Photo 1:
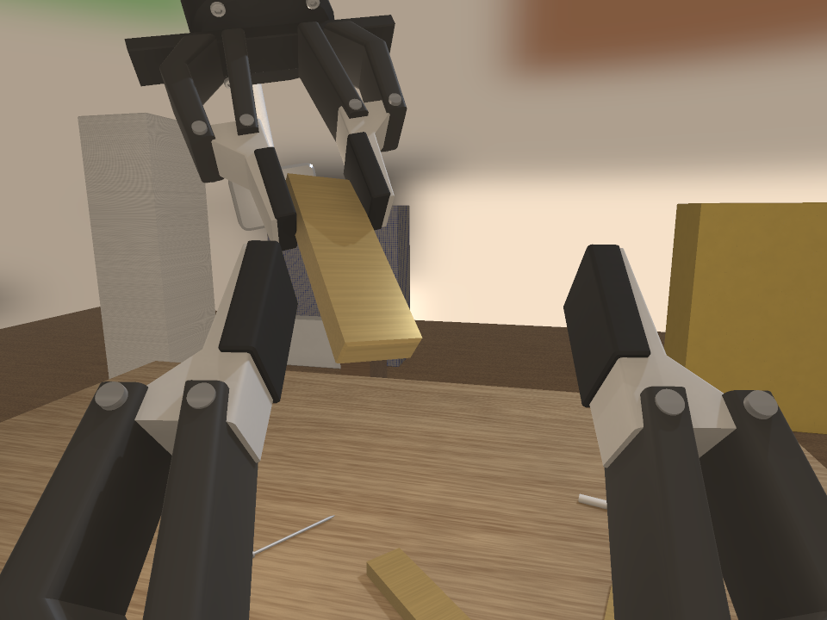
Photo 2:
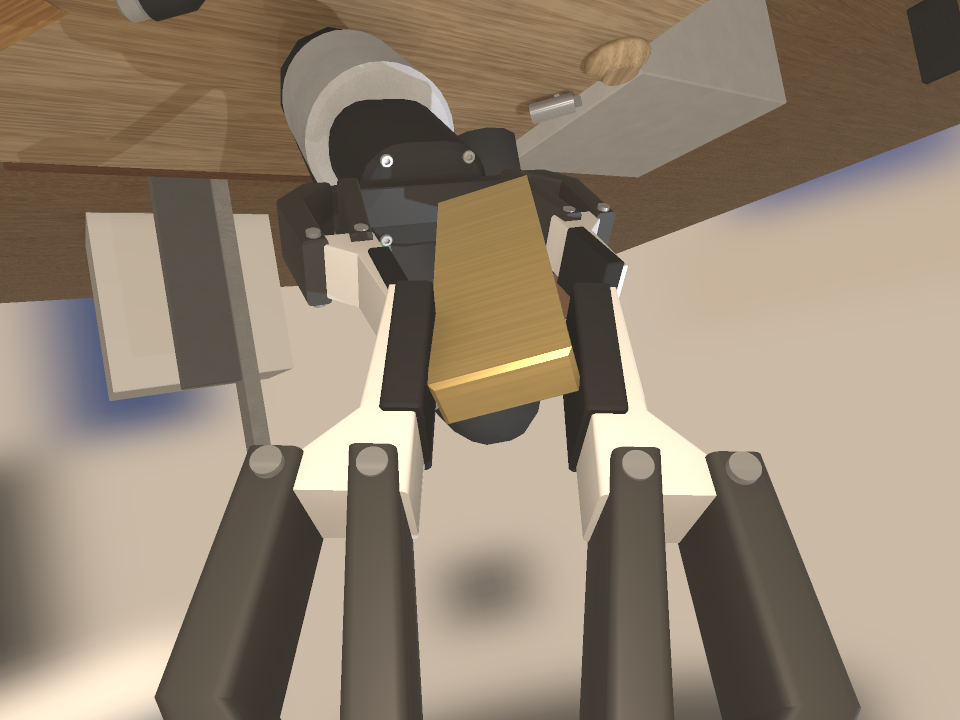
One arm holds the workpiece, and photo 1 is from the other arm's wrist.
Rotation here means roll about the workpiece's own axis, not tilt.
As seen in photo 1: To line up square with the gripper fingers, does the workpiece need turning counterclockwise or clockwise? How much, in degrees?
18° counterclockwise

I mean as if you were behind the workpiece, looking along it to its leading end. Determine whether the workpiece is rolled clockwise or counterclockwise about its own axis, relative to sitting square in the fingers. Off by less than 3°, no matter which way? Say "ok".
Counterclockwise
